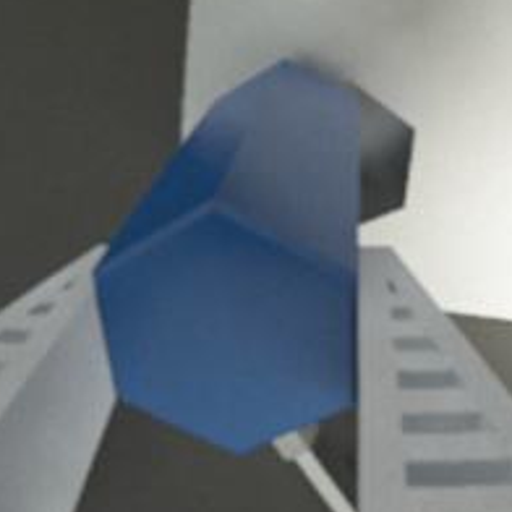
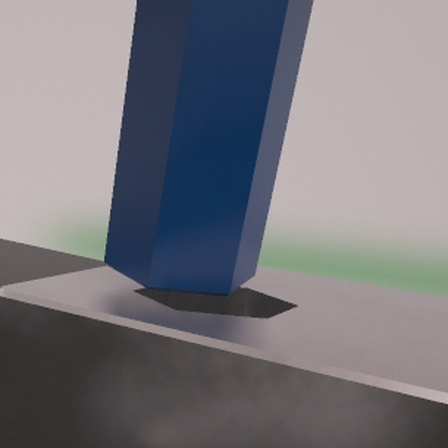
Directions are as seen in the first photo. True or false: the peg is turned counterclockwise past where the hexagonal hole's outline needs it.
True
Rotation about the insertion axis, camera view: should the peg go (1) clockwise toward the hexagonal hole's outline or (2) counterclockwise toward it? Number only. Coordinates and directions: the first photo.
1
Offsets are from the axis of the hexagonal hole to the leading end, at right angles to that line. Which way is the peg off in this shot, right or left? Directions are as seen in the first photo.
It's off to the left.
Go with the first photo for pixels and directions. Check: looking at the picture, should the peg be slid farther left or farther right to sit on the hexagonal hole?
Farther right
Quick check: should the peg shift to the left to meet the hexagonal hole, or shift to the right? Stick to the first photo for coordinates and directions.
It should shift to the right.
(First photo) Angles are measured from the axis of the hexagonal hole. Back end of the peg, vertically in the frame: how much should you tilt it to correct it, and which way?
6°, up
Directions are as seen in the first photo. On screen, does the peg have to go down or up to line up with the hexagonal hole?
Down
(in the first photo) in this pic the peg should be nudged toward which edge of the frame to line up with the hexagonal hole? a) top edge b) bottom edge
b
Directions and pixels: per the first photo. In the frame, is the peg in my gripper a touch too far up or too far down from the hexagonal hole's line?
up
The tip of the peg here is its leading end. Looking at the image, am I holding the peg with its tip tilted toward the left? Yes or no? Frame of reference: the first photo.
Yes
